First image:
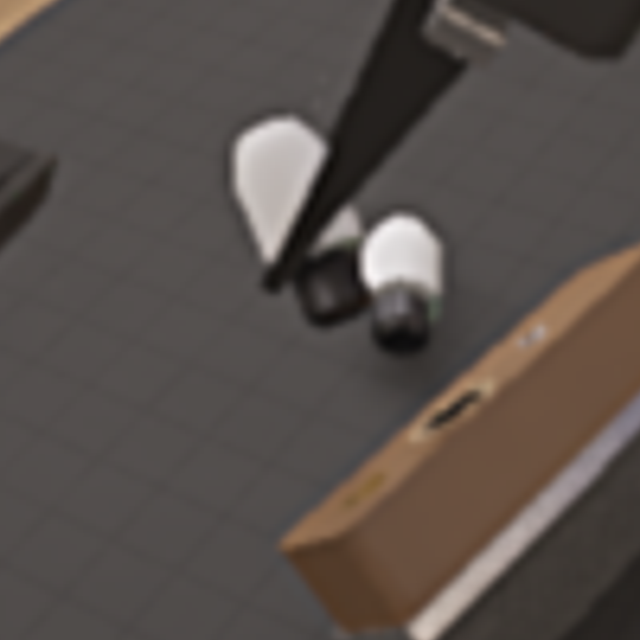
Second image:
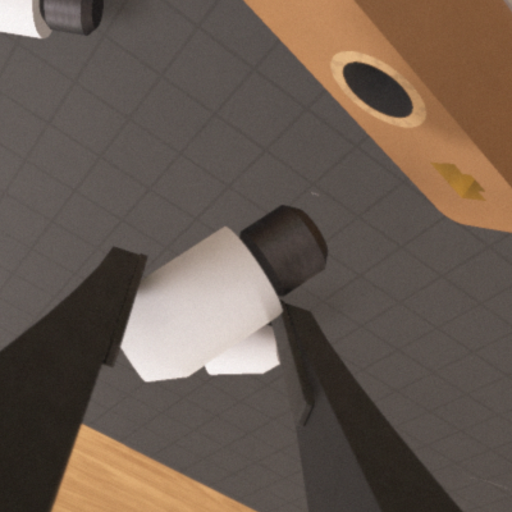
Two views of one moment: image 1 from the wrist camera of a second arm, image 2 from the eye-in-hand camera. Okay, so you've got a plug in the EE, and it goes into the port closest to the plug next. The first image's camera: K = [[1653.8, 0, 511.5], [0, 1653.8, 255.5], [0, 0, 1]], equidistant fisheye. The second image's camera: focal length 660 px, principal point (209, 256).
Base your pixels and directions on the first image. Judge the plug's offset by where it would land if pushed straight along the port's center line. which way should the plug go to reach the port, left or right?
right
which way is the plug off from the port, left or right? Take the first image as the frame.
left
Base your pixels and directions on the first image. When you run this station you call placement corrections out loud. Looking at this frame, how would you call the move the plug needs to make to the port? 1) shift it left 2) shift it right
2
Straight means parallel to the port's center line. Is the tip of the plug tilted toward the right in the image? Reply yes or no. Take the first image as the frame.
no
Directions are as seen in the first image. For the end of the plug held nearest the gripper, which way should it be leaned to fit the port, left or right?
left
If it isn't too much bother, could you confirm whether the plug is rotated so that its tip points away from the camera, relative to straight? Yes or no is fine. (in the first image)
No
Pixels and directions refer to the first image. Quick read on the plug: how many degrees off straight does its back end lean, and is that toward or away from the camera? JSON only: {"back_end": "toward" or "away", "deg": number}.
{"back_end": "away", "deg": 16.4}
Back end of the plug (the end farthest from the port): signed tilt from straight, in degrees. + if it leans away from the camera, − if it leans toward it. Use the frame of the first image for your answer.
16.4°
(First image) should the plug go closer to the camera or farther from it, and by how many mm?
farther from the camera, 2.8 mm
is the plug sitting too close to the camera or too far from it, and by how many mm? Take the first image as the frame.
too close to the camera, 2.8 mm
